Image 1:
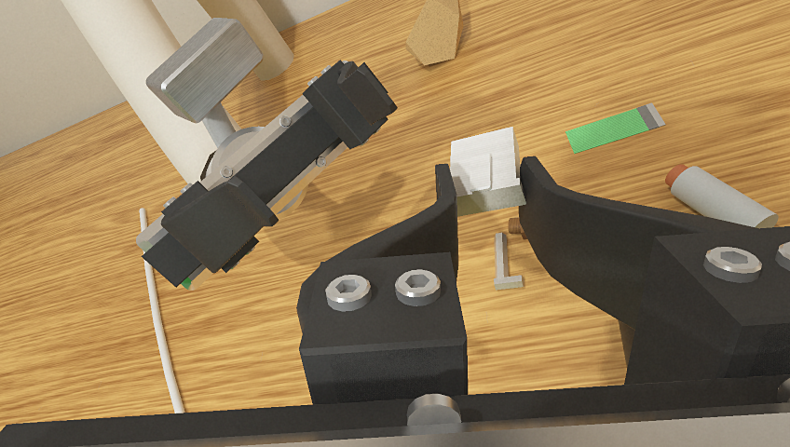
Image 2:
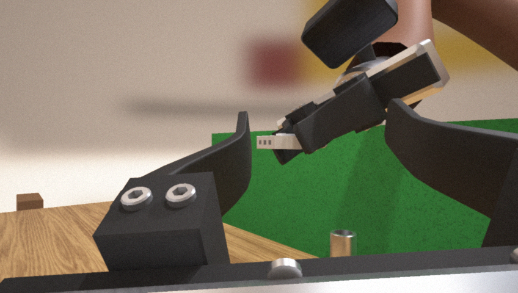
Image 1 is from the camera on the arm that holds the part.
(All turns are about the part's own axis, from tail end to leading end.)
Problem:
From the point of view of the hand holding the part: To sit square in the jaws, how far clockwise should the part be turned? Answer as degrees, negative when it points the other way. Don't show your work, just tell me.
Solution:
20
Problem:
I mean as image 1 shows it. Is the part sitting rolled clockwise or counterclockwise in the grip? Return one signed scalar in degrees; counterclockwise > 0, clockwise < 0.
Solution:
20
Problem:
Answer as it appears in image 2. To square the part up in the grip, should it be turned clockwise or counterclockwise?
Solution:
counterclockwise
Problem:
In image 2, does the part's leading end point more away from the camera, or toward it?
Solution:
toward
